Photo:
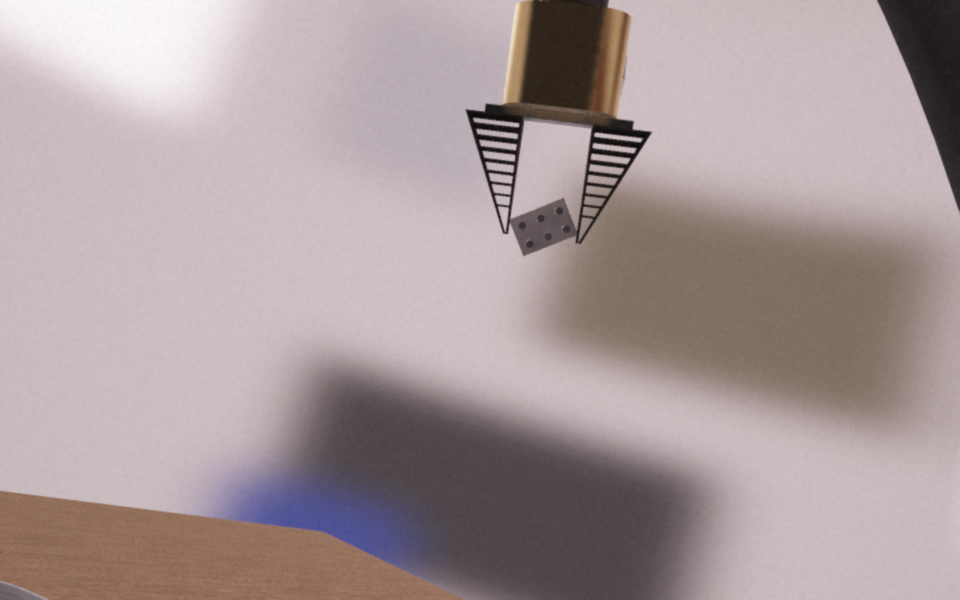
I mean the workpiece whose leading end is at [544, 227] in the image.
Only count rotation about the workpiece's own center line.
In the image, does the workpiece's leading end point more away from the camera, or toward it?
toward
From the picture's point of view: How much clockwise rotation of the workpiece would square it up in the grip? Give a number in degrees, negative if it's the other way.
29
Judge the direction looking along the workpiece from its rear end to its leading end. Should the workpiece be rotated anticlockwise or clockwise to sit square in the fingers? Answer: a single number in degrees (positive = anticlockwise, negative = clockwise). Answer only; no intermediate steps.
29
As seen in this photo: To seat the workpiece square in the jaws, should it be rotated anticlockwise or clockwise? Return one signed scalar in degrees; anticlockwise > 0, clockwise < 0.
-29
